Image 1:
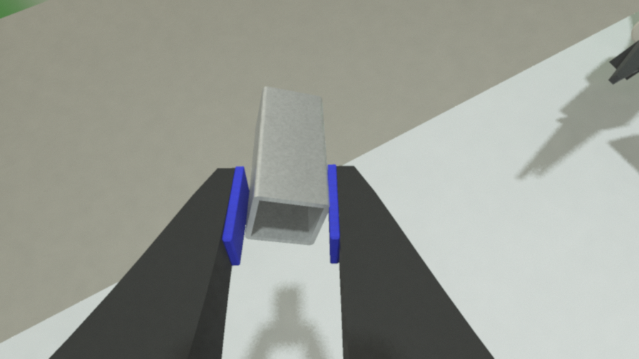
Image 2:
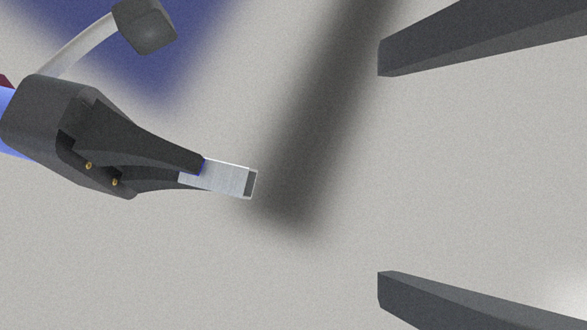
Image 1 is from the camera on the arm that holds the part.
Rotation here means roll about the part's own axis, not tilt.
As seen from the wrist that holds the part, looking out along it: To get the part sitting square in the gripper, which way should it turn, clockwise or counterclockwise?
counterclockwise
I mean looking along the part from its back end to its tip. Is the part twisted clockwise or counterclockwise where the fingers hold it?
clockwise
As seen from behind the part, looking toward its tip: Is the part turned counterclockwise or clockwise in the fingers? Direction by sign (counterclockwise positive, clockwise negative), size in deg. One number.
-16
